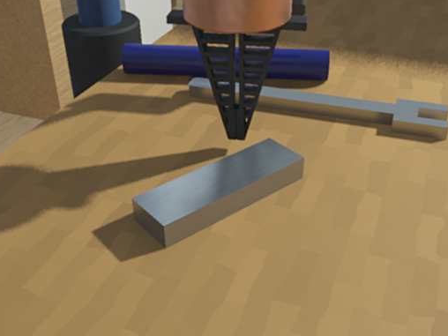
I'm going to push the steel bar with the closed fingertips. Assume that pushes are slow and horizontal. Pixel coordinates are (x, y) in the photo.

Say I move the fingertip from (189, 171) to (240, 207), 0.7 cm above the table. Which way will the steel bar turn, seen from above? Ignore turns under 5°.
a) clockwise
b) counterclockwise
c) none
b
